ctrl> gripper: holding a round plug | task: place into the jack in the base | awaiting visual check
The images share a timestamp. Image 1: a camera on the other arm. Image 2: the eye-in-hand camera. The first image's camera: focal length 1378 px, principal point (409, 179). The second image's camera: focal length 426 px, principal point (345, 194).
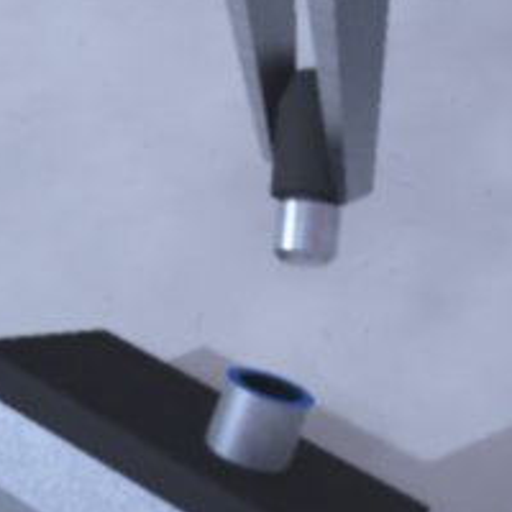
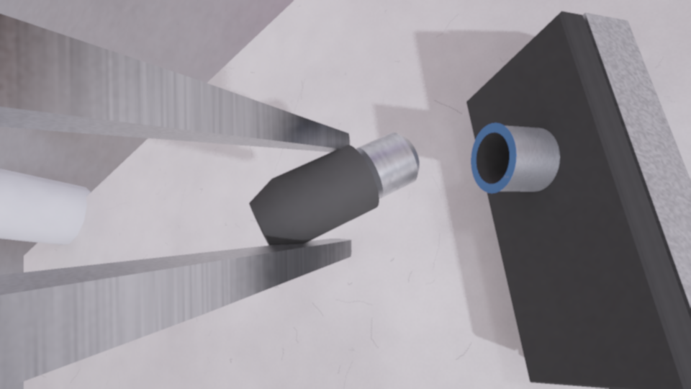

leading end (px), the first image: (303, 263)
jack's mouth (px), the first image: (271, 387)
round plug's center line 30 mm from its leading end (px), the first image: (316, 124)
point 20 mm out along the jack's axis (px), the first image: (302, 300)
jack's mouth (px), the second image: (492, 158)
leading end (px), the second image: (408, 154)
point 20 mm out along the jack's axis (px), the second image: (429, 155)
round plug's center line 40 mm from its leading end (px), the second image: (263, 222)
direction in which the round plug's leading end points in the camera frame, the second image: [0.87, -0.42, 0.25]
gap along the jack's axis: 27.8 mm
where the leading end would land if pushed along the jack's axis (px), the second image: (499, 157)
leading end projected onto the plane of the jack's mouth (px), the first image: (259, 385)
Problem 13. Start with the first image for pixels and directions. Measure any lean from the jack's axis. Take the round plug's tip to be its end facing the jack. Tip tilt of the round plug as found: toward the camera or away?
As found, the tip is tilted 21° toward the camera.
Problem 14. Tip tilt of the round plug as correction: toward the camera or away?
As correction, the tip should be tilted 21° away from the camera.
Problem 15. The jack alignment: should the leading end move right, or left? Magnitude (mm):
right, 2.4 mm
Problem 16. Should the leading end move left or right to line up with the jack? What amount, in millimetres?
right, 2.4 mm
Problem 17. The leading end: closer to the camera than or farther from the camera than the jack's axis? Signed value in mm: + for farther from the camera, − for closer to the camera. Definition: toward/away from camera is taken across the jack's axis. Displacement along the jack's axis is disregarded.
-2.0
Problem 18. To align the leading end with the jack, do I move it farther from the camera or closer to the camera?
farther
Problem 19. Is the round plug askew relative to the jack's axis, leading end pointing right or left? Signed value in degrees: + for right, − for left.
15
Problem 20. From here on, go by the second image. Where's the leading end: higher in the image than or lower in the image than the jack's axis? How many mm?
higher, 0.2 mm
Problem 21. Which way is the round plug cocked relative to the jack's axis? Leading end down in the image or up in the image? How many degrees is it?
up, 25°
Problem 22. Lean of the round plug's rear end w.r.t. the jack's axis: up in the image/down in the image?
down
